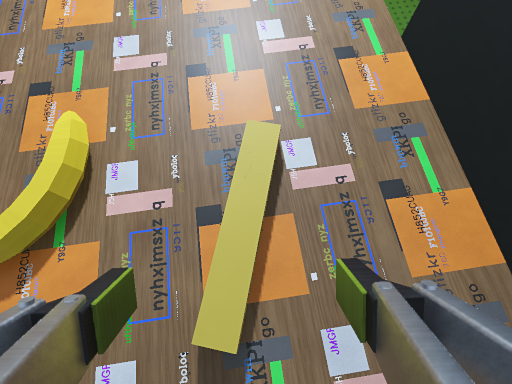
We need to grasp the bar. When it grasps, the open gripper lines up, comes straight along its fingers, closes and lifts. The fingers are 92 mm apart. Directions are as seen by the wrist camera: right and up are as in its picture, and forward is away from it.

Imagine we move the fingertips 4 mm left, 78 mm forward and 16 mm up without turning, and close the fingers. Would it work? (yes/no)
no

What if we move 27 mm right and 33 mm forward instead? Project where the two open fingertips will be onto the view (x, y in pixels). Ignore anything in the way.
(206, 267) and (365, 261)

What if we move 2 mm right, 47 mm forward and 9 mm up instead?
(170, 246) and (317, 240)

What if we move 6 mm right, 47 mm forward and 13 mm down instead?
(178, 282) and (324, 275)

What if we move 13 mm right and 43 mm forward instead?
(186, 263) and (336, 257)

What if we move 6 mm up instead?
(135, 274) and (335, 266)
